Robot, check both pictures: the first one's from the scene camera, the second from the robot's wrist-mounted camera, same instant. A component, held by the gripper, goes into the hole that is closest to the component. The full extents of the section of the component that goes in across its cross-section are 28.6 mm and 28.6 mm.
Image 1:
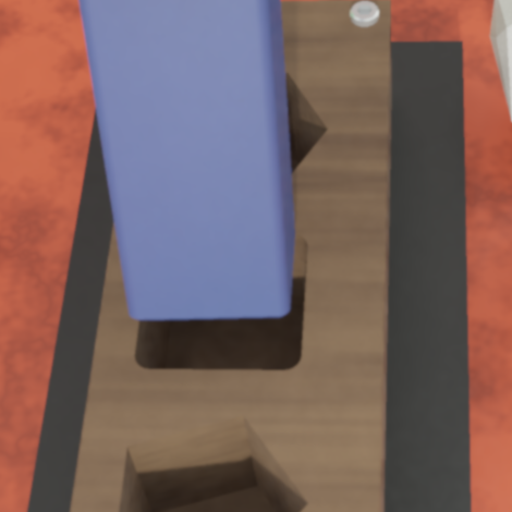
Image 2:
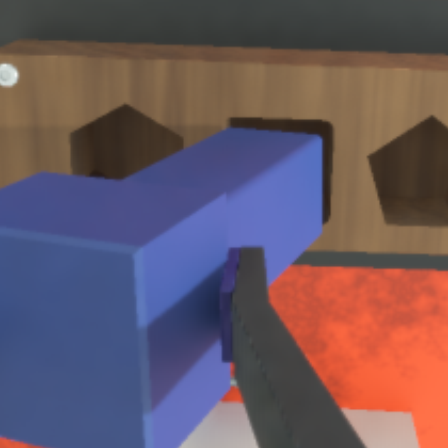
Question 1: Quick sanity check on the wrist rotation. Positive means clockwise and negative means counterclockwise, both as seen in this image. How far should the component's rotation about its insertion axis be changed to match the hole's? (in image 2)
2°
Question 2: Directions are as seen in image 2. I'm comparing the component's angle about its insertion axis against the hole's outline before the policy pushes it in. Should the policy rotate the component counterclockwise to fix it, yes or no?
No.
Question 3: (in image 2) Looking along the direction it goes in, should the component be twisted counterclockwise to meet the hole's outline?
No.
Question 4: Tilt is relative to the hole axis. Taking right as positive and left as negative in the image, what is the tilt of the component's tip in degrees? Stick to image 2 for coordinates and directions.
20°
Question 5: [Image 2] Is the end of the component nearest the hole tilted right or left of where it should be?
right
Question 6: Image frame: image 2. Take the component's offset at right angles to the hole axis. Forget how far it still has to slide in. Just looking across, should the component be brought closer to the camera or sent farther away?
closer
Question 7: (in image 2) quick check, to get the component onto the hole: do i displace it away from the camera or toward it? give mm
toward the camera, 1 mm
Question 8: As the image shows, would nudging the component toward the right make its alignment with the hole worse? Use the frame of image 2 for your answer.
No
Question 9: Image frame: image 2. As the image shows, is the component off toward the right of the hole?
No
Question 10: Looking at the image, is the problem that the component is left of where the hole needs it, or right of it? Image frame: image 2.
It's left of it.
